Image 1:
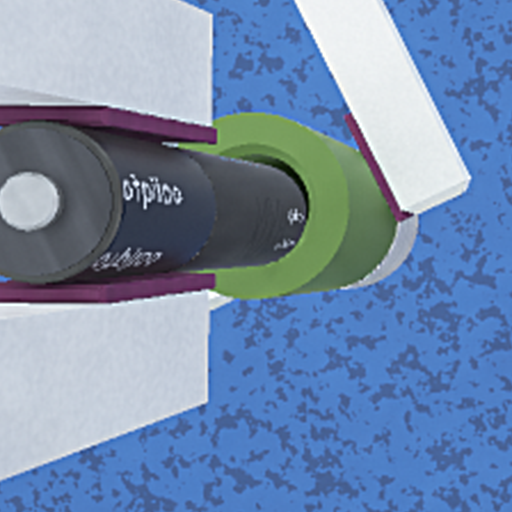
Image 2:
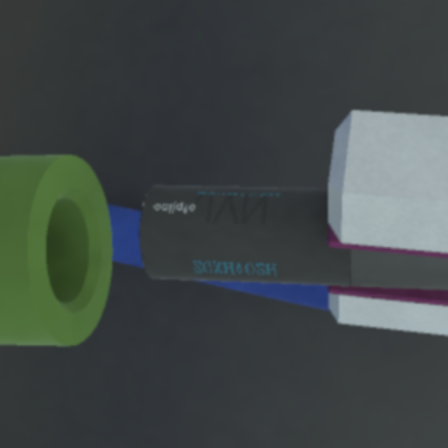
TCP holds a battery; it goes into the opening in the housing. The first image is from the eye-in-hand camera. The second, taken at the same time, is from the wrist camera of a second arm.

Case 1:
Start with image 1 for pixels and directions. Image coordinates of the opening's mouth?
(252,205)

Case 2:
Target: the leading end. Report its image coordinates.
(255,214)

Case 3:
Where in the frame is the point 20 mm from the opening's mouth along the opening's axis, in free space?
(196,196)

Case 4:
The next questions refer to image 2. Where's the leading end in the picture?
(153,231)

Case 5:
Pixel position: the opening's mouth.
(76,250)

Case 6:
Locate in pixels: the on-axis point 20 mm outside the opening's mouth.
(206,250)

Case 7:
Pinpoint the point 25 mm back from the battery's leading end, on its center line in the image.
(316,236)

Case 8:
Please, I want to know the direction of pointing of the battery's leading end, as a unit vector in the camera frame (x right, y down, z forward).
[-0.99, -0.03, 0.12]

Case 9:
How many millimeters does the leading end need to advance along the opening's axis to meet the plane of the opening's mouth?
10.8 mm

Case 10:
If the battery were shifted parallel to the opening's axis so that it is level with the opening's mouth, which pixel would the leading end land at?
(86,232)

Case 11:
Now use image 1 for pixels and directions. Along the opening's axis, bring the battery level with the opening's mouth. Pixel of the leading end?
(280,218)

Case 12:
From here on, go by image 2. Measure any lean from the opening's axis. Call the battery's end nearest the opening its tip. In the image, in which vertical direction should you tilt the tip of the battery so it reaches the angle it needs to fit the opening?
Down

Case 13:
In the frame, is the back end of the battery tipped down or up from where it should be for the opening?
down

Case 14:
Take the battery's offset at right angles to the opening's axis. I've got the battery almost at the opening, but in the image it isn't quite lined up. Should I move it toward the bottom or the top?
bottom

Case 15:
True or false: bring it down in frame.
True

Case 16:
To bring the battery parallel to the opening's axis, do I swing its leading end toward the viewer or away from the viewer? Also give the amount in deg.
away, 1°

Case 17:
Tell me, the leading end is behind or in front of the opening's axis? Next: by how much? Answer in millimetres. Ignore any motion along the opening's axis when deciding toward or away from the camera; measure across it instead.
behind, 3.6 mm

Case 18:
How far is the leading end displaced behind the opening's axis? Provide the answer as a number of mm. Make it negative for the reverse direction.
3.6

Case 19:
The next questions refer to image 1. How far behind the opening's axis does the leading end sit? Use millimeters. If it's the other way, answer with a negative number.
-4.3
